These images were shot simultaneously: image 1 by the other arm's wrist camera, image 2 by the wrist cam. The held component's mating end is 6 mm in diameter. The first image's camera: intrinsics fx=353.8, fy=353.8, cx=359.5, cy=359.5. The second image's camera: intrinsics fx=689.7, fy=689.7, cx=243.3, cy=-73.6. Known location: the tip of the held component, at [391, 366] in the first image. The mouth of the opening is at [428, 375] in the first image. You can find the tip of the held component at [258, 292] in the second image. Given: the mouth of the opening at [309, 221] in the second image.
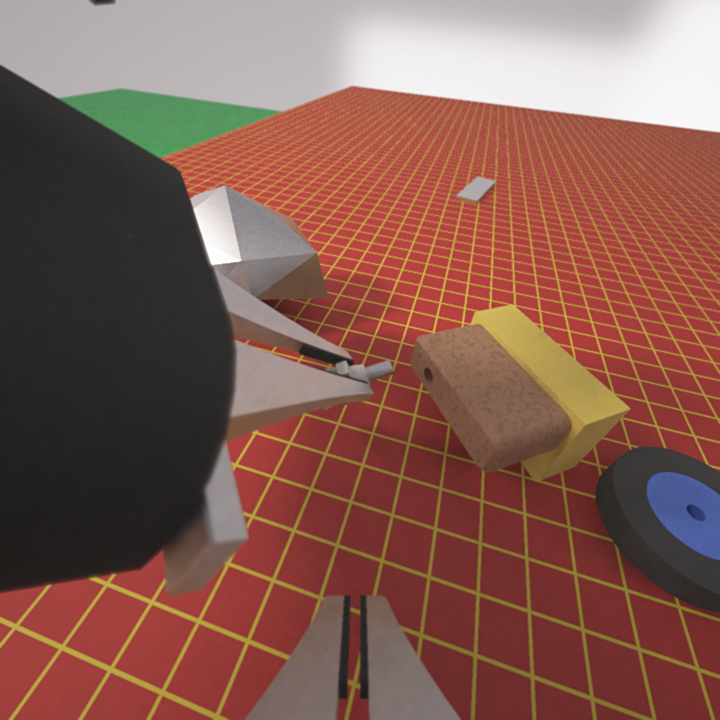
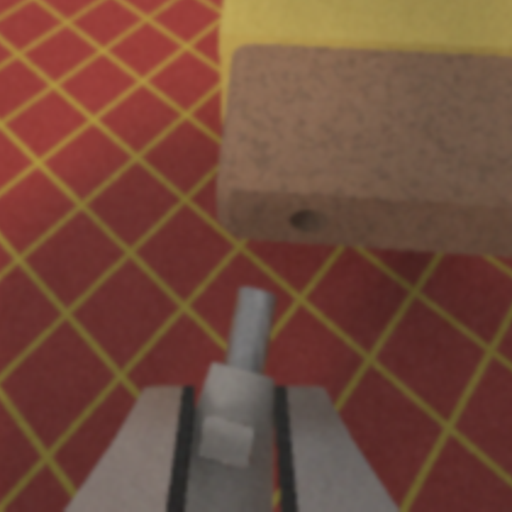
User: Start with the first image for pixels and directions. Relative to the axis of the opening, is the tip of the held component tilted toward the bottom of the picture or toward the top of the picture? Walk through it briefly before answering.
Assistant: Tip at [391, 366]
10 mm back along its center line: [367, 374]
If it were straight, that would be at [368, 372]
The difference has a component of 2.0 px toward the bottom of the picture
At about 2.55 px/mm, that's 2.0 / 2.55 = 0.8 mm
Its back end leans asin(0.8 / 10) = 5° that way, so its tip points toward the top of the picture
=> up
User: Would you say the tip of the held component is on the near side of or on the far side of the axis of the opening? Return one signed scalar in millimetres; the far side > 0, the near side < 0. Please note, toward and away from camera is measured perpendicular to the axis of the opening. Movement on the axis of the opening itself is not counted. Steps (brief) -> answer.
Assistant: The first image: tip at [391, 366], opening at [428, 375]
The second image: tip at [258, 292], opening at [309, 221]
Let g be the gap along the axis, d the offset away from the first image's camera, and s the offset downward in the first image
s ≈ -6.8 mm
In the first image it looks 13.0 mm out along the axis: 0.89 g + 0.46 d + 0.01 s = 13.0
In the second image it looks -7.8 mm across the axis (right is positive): -0.67 d + 0.74 s = -7.8
Solving: g = 12.5 mm, d = 4.1 mm
=> 4.1
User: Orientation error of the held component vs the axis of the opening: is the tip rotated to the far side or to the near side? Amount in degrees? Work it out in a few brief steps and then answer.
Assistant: If it were straight, the held component would be seen about 68° from end-on
It's seen about 87° from end-on
Its back end leans 87 - 68 = 19° to the far side, so its tip points to the near side
=> near side, 19°
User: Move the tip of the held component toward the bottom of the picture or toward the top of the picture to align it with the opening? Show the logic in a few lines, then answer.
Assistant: Tip at [391, 366], opening at [428, 375]
Gap along the axis ≈ 12.6 mm
Pushed straight in, it lands at [419, 360]
Its miss has a component of 17.1 px toward the top of the picture
Scale that way ≈ 2.5 px/mm
Offset = 17.1 / 2.5 = 6.8 mm
=> down
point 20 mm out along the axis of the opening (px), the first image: [382, 387]
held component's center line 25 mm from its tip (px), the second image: [219, 501]
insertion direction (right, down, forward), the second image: [0.07, -0.60, 0.79]
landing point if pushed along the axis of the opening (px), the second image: [262, 214]
